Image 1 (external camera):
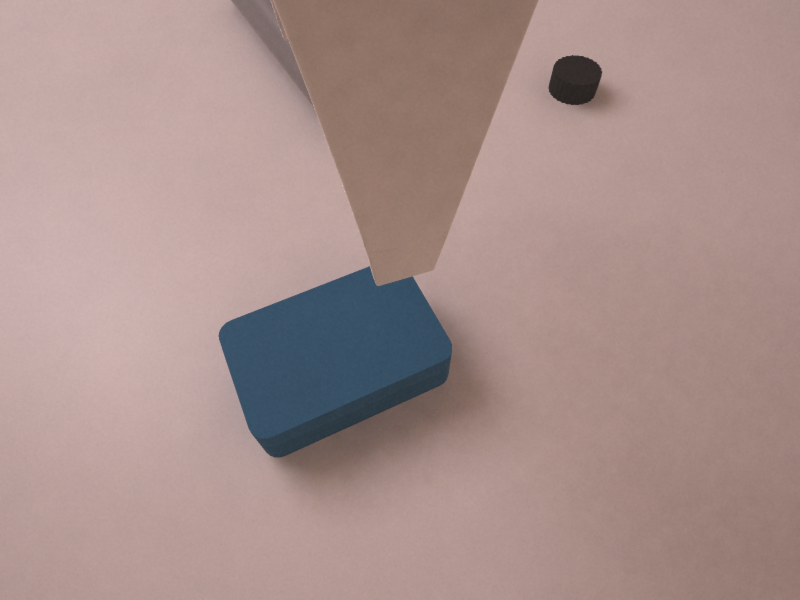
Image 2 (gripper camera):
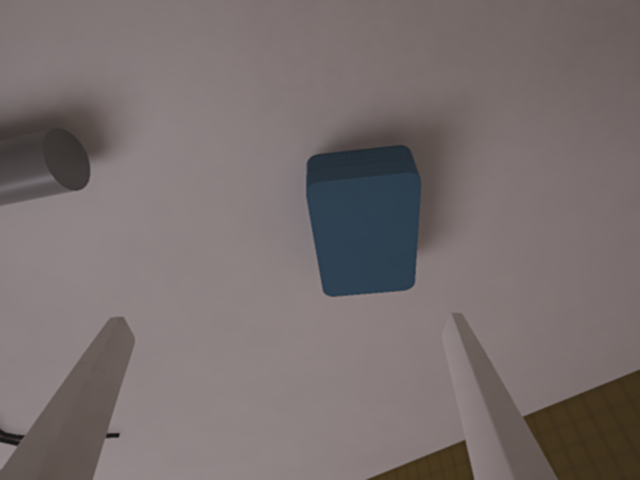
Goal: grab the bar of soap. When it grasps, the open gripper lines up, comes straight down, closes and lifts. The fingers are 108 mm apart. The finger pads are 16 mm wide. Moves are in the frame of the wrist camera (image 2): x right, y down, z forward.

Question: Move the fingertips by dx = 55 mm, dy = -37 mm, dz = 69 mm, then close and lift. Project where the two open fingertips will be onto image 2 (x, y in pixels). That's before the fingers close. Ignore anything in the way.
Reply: [301, 226] and [511, 224]

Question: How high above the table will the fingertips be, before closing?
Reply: 10 mm

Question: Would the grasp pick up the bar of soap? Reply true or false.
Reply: true

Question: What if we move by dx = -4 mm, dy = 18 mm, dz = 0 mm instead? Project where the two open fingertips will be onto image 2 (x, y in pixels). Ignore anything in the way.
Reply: [119, 379] and [435, 375]

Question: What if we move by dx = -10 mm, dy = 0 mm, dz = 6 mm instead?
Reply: [108, 323] and [412, 320]

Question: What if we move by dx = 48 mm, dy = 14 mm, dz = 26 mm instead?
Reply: [278, 347] and [543, 343]

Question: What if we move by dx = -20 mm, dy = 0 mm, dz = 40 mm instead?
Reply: [127, 307] and [372, 304]

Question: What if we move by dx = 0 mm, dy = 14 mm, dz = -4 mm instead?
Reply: [125, 372] and [449, 368]

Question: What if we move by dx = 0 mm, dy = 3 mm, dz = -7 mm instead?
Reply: [119, 340] and [452, 336]
